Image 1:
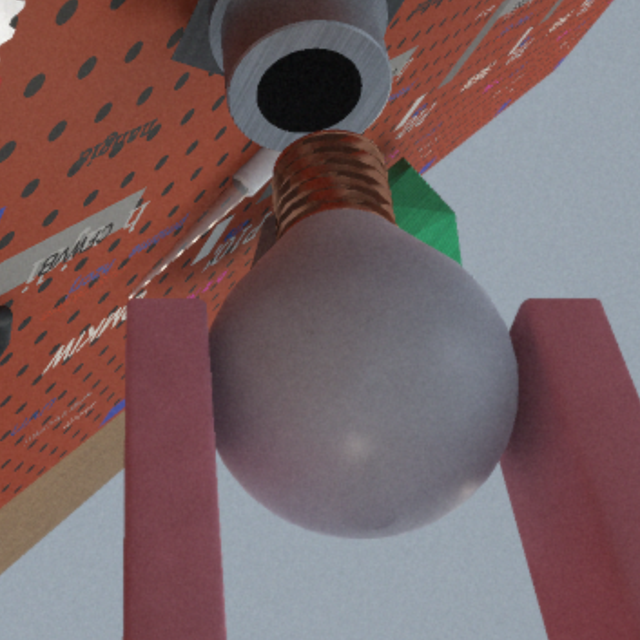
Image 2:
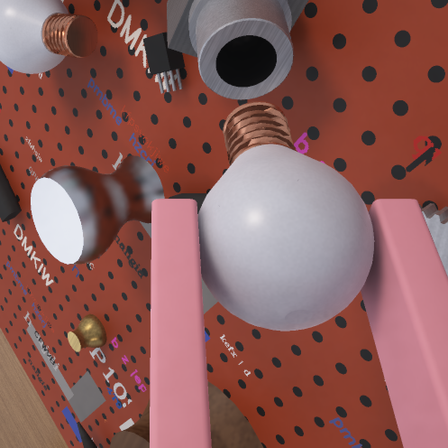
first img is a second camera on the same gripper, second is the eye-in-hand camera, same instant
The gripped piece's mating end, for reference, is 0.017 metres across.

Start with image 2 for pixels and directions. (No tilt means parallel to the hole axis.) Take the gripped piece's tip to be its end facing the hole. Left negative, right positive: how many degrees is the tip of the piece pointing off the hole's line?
-2°

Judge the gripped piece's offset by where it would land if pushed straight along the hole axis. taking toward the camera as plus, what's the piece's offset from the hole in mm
-3.5 mm

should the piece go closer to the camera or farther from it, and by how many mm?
closer to the camera, 3.5 mm

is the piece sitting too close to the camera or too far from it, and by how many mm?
too far from the camera, 3.5 mm

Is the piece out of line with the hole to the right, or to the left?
left
